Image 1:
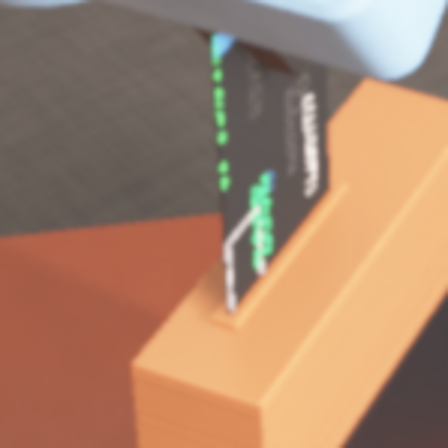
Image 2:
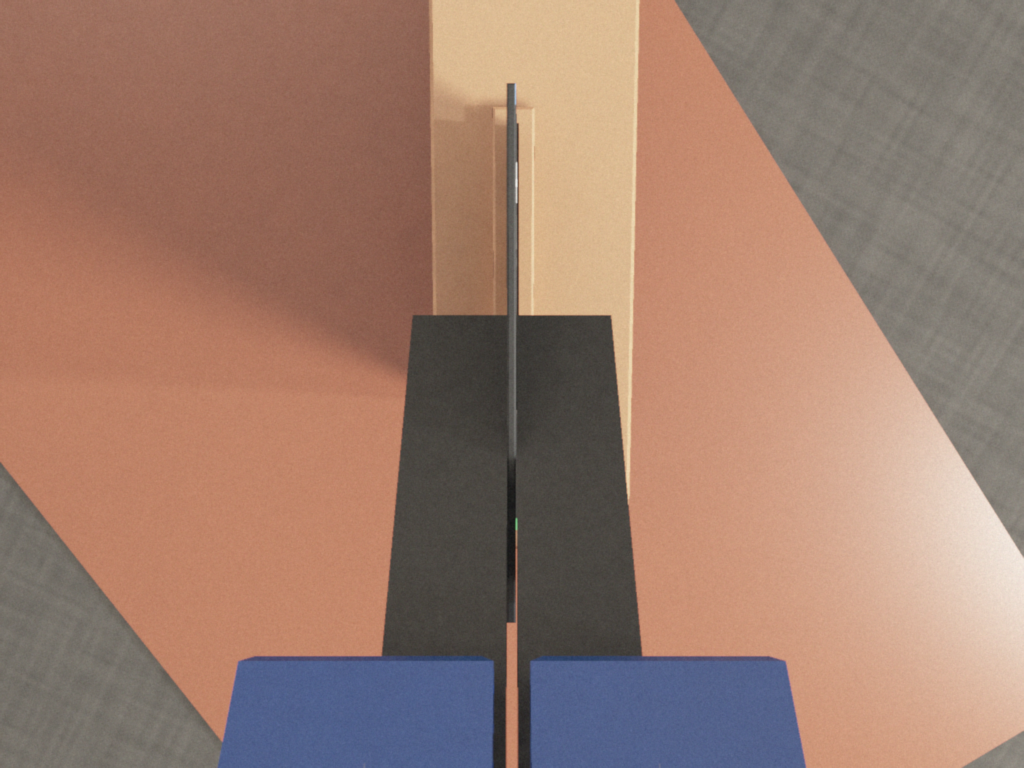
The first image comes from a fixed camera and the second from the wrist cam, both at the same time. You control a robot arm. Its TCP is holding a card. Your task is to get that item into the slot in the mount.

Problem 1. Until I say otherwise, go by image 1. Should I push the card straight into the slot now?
Yes. It's lined up and straight, so guide it straight in.
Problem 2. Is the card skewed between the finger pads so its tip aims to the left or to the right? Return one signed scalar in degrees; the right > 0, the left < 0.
0
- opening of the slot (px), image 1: (281, 247)
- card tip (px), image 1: (281, 247)
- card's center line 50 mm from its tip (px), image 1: (273, 95)
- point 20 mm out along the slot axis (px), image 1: (278, 188)
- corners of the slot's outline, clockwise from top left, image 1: (326, 185), (332, 187), (232, 314), (225, 311)
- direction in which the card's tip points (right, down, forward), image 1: [-0.05, 0.84, 0.54]
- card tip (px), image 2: (514, 283)
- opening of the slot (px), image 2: (513, 282)
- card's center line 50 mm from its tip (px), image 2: (513, 319)
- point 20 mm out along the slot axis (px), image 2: (513, 294)
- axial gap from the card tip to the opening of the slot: 0.2 mm
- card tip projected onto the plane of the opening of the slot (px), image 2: (514, 283)
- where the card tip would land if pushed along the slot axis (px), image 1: (281, 248)
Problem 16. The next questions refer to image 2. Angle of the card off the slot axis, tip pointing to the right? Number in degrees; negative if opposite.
0
